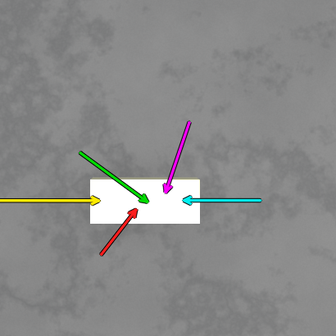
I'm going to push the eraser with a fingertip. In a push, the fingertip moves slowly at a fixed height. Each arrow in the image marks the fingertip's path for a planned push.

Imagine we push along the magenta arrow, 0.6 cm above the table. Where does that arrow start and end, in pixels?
From [189, 122] to [165, 191]

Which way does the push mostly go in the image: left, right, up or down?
down

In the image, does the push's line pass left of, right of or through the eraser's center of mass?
Right of it

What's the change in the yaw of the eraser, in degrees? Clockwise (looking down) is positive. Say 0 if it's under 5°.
18
